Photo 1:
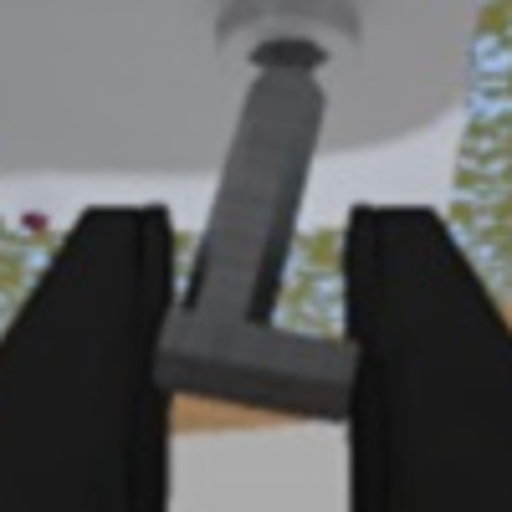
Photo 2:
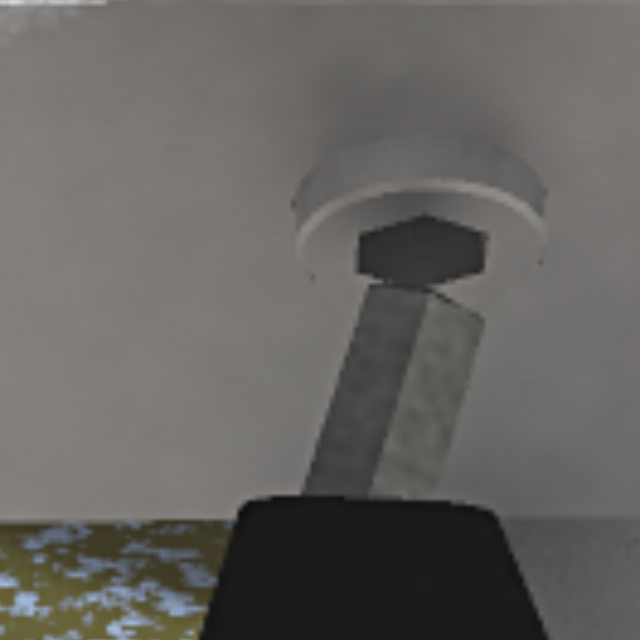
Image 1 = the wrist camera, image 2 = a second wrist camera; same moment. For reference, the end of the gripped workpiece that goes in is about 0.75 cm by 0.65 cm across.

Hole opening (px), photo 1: [288, 57]
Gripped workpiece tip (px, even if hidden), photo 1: [289, 88]
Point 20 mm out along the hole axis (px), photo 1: [289, 254]
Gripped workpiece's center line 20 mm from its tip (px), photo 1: [242, 254]
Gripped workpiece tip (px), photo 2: [425, 307]
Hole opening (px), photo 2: [421, 253]
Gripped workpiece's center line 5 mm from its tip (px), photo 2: [398, 394]
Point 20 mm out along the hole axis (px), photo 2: [441, 616]
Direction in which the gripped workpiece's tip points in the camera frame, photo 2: [0.31, -0.81, 0.50]
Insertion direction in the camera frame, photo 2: [-0.01, -0.75, 0.67]
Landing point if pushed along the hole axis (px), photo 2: [422, 253]
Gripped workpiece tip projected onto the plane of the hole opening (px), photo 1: [288, 57]
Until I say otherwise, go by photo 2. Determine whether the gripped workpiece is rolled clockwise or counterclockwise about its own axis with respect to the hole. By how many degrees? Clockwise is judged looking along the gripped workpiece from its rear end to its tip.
5° clockwise
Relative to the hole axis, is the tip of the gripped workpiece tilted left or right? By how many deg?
19° right
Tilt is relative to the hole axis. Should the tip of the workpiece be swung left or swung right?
It should be swung left.
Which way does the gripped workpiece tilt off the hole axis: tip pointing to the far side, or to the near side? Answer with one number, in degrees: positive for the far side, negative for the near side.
-9
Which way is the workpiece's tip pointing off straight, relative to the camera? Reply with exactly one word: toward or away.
toward
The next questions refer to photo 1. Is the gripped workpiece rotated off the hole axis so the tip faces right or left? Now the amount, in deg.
11° right
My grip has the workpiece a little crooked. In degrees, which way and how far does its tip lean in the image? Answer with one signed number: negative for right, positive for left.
-11°
